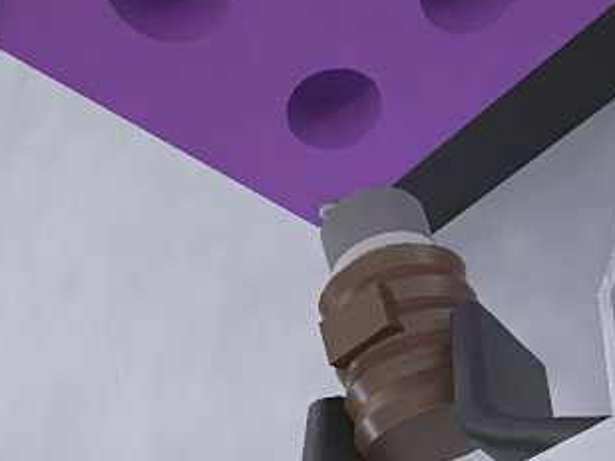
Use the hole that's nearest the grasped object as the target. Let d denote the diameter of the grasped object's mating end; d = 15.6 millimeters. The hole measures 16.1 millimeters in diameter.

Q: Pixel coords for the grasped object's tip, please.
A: (371, 223)
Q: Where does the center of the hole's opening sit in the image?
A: (335, 111)
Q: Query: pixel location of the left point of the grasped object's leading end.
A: (323, 237)
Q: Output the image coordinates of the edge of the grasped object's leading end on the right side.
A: (419, 208)
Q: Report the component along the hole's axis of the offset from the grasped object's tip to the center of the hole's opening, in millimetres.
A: 26.5
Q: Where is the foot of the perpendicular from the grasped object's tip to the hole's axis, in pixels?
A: (370, 235)
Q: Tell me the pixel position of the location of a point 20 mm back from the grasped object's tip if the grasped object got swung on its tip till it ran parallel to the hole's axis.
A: (404, 335)
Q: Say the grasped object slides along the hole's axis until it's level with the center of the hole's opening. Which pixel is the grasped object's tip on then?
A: (335, 98)
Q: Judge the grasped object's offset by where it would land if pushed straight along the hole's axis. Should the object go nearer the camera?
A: No
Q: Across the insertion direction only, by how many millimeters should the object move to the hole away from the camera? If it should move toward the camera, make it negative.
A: +2.6 mm
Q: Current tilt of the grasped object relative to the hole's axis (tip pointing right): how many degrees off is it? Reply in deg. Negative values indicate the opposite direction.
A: -1
